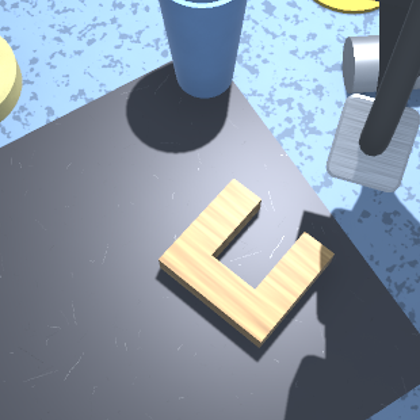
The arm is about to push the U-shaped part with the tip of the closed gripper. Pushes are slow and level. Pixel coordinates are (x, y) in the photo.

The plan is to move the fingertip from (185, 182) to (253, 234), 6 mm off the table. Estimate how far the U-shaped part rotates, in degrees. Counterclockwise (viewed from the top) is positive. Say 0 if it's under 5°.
-20
